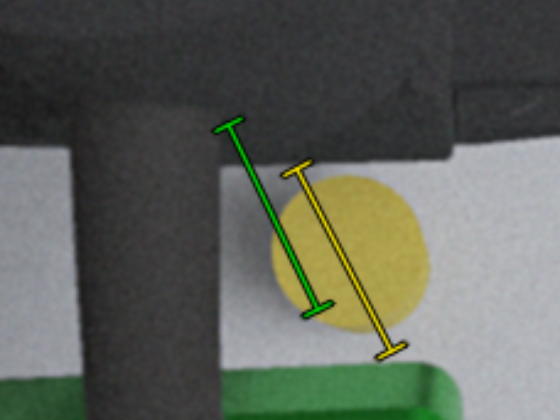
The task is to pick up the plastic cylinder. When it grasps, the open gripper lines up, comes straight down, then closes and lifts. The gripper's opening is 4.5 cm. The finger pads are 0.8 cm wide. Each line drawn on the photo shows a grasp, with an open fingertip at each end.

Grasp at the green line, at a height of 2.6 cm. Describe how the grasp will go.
A finger hits the plastic cylinder on the way in.
